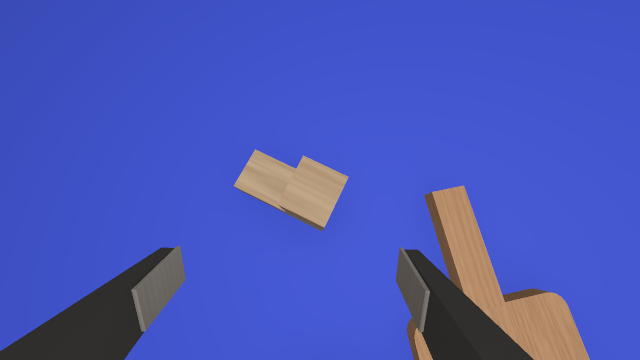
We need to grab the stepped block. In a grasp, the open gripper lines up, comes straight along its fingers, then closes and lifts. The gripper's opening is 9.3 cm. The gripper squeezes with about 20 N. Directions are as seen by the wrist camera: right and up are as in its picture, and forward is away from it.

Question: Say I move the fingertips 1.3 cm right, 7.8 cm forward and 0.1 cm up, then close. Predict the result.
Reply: It slips out as the fingers close.

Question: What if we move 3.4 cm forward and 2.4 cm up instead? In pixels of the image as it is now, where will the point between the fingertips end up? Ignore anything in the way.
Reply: (297, 202)

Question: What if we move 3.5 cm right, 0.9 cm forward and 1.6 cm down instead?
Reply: (366, 290)

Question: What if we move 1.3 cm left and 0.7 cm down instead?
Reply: (260, 278)

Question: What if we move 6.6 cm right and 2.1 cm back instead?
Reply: (473, 284)
